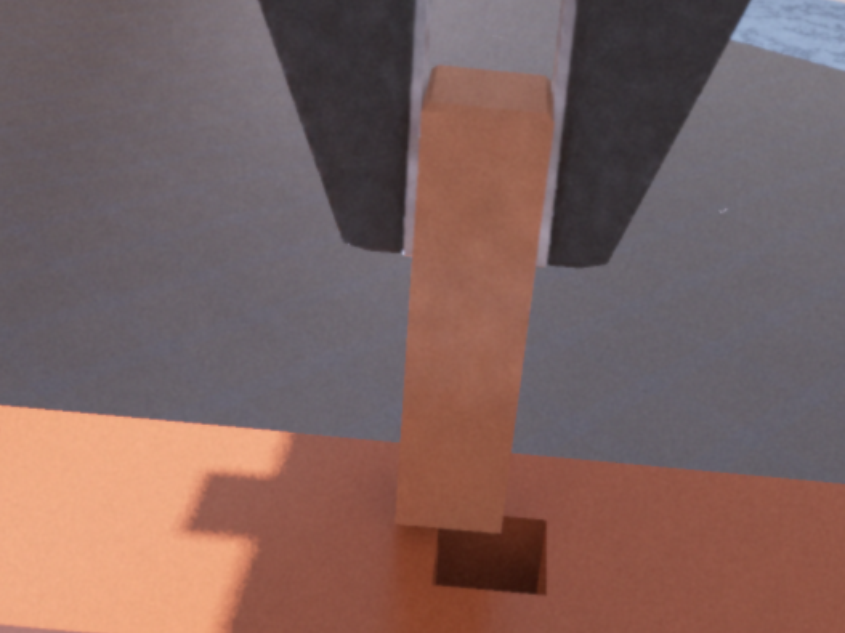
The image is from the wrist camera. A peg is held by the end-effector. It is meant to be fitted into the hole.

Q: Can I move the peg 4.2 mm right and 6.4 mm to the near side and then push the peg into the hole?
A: Not yet. Swing the peg's rear end 3.0 degrees to the far side, pivoting on its tip. Then make that move, and guide it straight in.
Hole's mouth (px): [491, 550]
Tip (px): [450, 497]
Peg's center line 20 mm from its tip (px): [467, 319]
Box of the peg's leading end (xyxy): [401, 464, 496, 533]
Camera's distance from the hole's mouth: 9.6 cm
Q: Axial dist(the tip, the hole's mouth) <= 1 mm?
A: Yes
